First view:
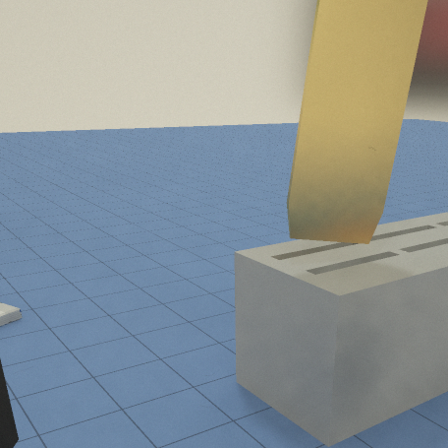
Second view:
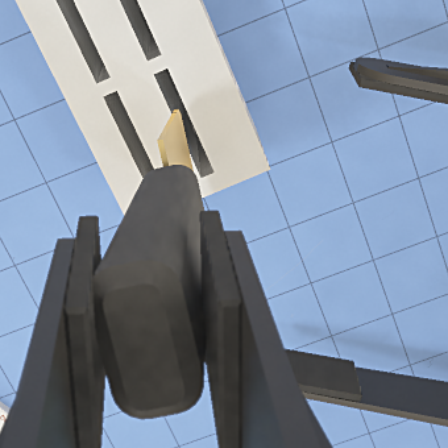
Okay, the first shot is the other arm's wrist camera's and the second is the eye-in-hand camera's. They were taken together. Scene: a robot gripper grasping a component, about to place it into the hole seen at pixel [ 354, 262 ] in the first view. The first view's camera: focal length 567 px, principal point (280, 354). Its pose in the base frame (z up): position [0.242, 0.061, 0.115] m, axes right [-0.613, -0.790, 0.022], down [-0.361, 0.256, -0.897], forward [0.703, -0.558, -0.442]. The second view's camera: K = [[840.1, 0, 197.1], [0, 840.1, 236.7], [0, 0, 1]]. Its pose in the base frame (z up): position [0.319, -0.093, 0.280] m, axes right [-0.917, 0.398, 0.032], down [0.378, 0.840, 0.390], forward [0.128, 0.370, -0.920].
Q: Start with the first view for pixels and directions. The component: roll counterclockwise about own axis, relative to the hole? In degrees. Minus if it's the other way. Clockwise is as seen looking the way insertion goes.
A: -11

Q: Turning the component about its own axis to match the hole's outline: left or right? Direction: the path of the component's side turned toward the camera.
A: right

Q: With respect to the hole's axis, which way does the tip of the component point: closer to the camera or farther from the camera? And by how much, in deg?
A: closer, 6 deg

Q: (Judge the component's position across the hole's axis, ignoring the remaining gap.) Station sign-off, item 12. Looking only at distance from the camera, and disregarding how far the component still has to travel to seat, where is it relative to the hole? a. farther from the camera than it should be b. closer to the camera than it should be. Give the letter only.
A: b

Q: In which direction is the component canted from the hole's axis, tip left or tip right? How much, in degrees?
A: left, 7 deg

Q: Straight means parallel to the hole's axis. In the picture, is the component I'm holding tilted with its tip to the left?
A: Yes

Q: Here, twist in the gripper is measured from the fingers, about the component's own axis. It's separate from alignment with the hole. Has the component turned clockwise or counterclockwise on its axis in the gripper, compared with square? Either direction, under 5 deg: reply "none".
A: counterclockwise
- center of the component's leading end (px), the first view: (330, 241)
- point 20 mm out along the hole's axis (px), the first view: (361, 179)
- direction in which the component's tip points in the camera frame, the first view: [-0.15, 0.93, 0.35]
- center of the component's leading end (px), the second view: (189, 158)
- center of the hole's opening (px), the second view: (184, 124)
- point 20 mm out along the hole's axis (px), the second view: (186, 147)
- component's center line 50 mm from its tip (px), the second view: (180, 199)
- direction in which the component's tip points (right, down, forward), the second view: [0.03, -0.25, 0.97]
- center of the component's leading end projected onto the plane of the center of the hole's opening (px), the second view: (189, 151)
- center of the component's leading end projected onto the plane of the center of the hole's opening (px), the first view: (329, 265)
